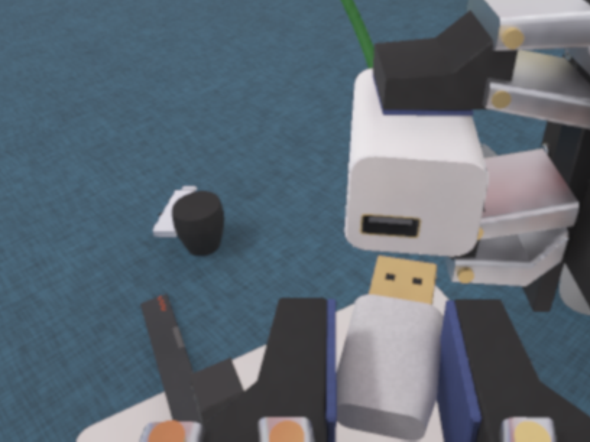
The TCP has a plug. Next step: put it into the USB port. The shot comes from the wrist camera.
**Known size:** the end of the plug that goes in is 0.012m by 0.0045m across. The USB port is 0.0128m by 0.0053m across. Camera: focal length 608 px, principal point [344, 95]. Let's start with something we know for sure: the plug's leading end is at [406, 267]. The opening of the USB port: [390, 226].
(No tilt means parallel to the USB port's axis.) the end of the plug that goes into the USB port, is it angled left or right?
right
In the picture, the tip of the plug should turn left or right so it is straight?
left
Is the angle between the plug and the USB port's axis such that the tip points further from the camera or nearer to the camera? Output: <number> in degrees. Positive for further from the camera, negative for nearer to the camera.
+1
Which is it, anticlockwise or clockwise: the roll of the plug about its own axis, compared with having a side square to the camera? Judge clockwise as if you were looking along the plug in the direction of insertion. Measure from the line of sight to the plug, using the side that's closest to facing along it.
Anticlockwise
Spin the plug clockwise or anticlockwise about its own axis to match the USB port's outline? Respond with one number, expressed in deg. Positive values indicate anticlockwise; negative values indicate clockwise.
-3
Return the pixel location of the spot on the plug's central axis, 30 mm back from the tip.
[383, 396]
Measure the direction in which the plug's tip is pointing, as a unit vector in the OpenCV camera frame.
[0.21, -0.45, 0.87]
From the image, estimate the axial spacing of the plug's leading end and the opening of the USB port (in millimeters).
12.9 mm
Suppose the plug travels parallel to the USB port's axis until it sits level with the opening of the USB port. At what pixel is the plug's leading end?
[404, 226]
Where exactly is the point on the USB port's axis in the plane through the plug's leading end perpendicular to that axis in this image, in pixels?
[391, 267]
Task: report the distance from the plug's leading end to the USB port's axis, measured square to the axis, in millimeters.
3.1 mm
